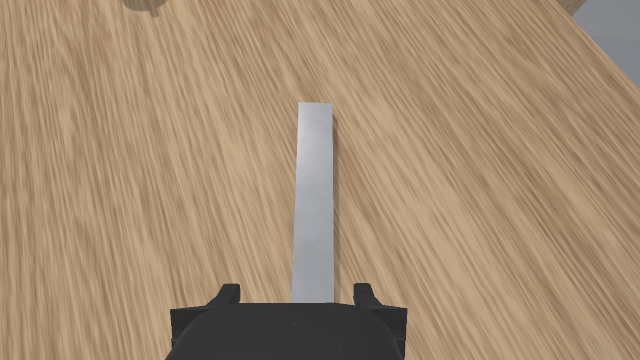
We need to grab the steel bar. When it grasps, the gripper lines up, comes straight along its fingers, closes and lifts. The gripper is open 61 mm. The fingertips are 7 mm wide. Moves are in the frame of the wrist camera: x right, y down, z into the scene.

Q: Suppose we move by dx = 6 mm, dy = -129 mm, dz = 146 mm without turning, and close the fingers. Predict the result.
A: The fingers miss it, and close on air.
